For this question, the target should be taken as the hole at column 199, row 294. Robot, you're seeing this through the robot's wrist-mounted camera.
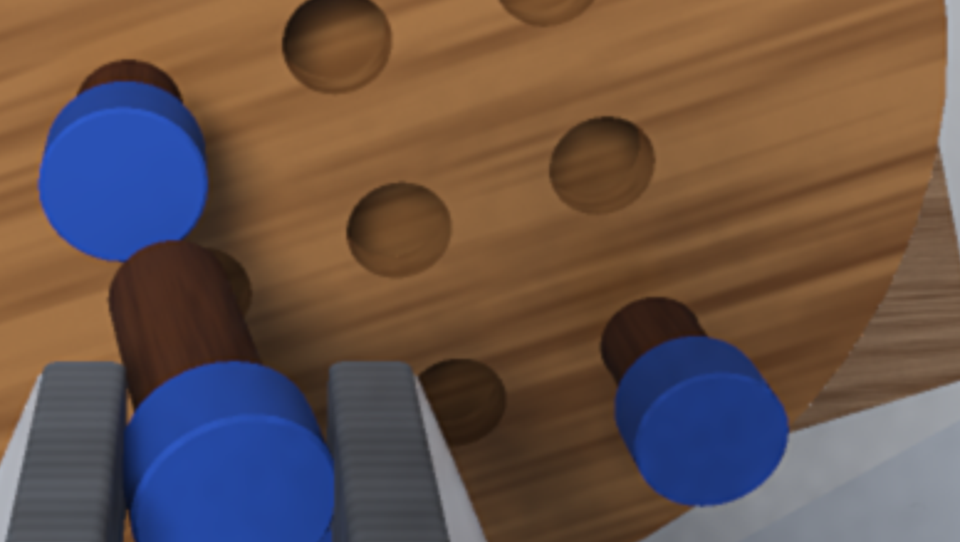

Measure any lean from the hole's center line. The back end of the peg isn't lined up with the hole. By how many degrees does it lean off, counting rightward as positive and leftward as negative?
+10°
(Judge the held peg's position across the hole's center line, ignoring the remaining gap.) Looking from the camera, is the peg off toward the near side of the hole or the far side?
Near side
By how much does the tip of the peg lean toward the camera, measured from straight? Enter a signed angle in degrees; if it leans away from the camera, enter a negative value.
2°
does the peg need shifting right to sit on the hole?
yes
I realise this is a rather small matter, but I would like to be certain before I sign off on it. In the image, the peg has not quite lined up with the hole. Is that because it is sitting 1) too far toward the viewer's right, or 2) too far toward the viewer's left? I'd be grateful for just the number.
2
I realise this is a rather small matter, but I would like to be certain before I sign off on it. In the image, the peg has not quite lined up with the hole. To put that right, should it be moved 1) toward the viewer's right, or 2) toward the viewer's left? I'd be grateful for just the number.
1
